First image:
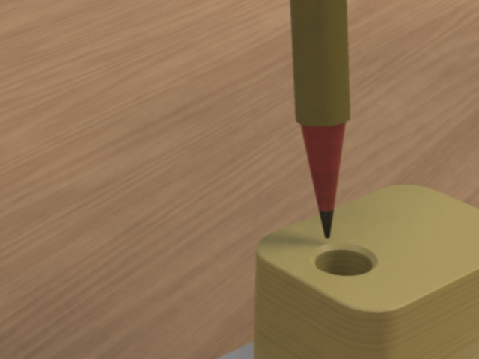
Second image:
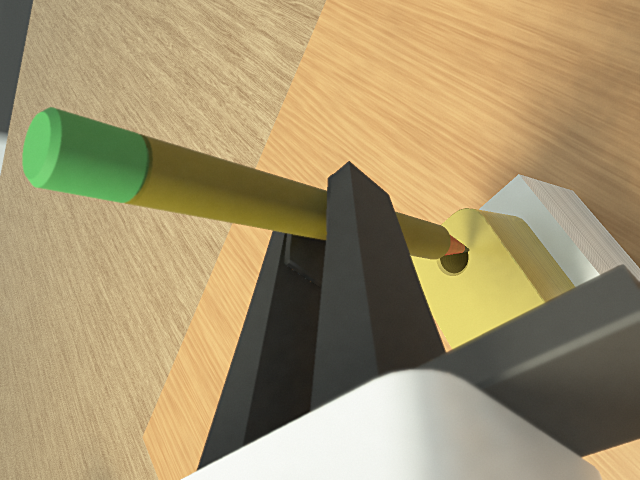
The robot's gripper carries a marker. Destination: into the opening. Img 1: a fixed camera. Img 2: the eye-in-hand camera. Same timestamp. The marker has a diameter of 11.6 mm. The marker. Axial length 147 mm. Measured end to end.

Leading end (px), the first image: (327, 237)
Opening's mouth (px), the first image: (343, 259)
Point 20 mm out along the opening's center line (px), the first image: (349, 173)
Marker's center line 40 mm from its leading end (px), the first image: (320, 57)
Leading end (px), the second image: (468, 250)
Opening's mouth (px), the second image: (452, 256)
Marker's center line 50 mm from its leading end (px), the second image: (396, 232)
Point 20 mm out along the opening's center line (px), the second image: (421, 255)
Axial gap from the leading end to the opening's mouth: 0.13 cm
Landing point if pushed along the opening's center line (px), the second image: (470, 250)
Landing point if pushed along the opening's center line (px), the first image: (327, 242)
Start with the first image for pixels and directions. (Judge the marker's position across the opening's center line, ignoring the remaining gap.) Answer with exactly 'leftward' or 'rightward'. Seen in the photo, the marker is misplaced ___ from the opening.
leftward
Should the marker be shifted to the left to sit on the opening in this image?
No
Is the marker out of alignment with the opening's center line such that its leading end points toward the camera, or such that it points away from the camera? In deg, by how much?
Toward, 6.0°
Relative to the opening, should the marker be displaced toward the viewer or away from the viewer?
Toward the viewer
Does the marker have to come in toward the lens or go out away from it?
in
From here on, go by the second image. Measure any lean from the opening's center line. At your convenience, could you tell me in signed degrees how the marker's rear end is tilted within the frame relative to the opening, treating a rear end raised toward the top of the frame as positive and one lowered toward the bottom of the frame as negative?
+4.1°
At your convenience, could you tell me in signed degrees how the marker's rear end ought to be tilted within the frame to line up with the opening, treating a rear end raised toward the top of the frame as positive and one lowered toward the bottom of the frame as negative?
-4.1°
